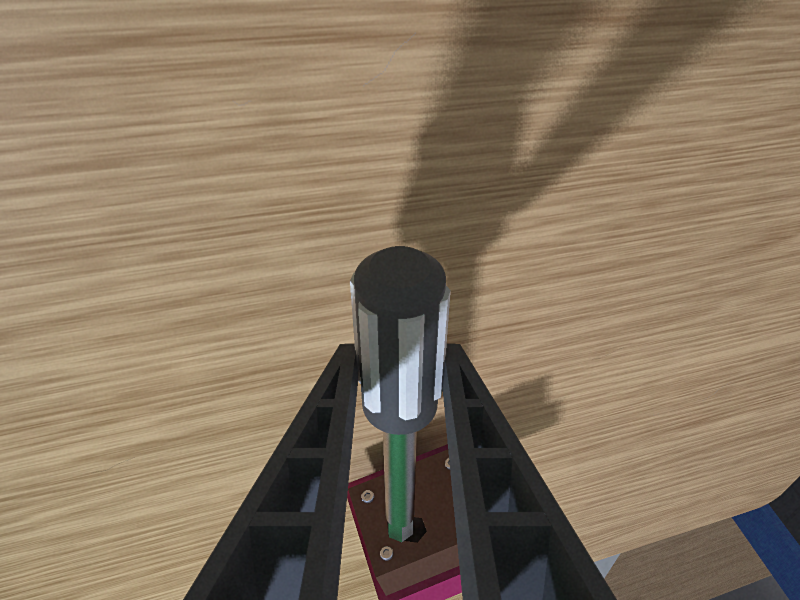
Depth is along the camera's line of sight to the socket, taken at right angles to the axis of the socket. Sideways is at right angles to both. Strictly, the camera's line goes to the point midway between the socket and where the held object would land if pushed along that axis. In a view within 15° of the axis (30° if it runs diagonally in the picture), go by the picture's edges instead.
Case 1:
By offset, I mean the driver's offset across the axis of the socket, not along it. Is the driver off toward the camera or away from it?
toward

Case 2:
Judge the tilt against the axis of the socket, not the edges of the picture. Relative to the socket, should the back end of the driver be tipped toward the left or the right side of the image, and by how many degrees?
Toward the left side, 9.8 degrees

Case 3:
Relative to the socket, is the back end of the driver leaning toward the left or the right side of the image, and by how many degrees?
Toward the right side, 9.8 degrees

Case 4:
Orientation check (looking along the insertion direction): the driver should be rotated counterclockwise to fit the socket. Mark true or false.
True

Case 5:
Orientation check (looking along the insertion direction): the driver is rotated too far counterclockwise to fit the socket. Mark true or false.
False

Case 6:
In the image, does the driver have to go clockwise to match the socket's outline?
No.

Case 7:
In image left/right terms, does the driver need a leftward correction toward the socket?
No
